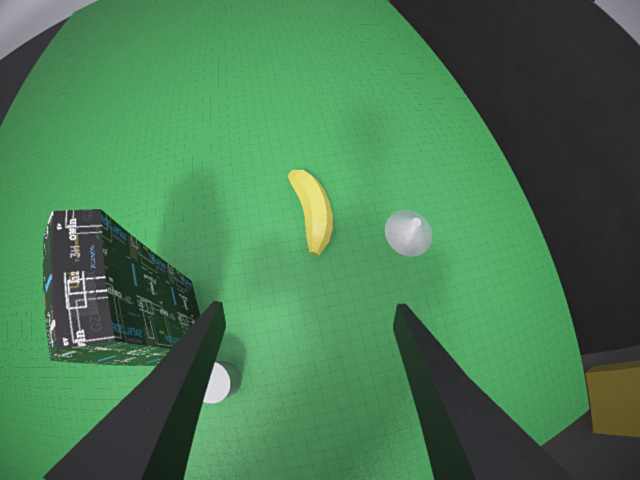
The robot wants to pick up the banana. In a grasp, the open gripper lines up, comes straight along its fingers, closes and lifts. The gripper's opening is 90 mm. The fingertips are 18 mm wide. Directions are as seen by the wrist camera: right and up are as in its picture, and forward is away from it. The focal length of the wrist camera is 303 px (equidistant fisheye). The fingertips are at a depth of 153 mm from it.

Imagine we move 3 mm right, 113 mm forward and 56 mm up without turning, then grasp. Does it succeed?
No.
